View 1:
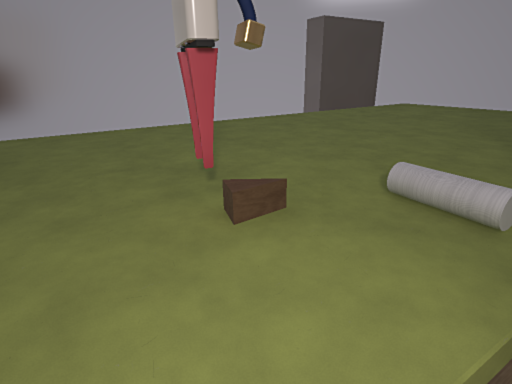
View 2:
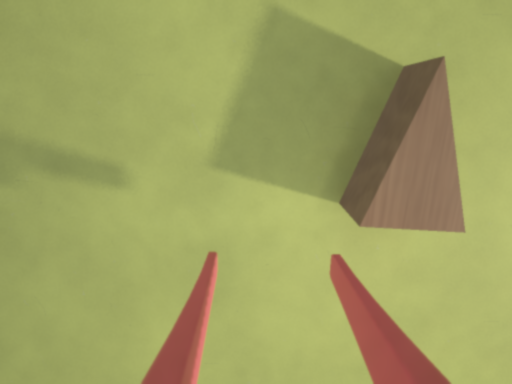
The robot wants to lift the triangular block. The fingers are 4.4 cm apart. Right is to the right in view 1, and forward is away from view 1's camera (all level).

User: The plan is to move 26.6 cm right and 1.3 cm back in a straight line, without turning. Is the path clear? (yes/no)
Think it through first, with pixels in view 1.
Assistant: Path of the gripper's tip: (204, 162) to (435, 162)
Height above the table: 4.7 cm to 4.7 cm
Nothing is in the way.
Answer: yes
